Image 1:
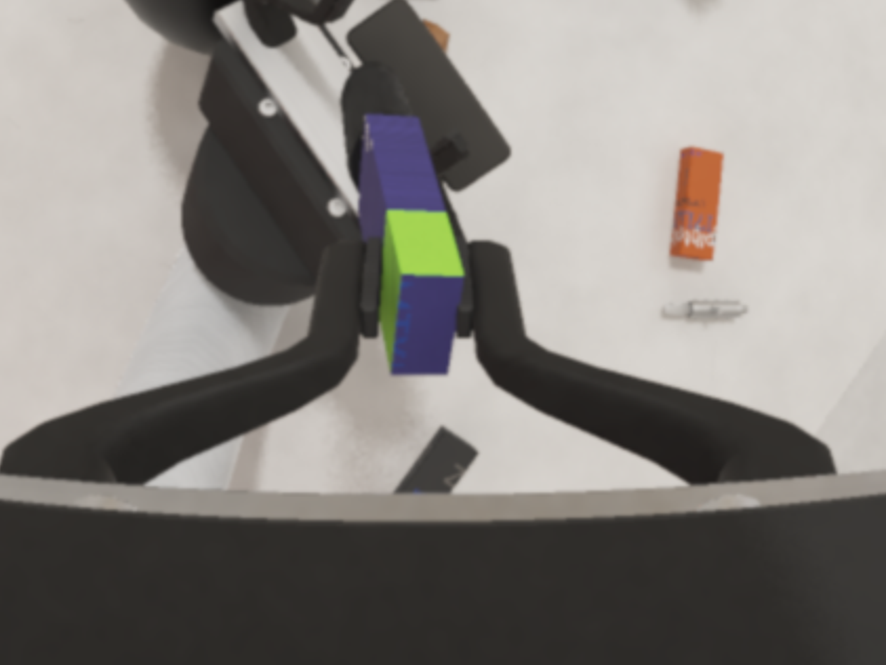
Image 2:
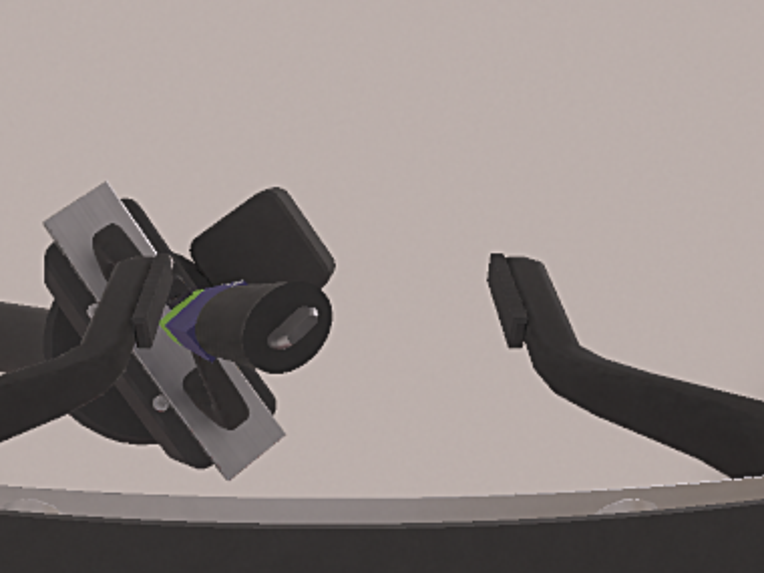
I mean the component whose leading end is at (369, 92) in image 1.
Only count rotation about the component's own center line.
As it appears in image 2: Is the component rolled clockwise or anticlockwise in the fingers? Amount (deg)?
6° anticlockwise

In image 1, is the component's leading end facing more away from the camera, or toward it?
Away
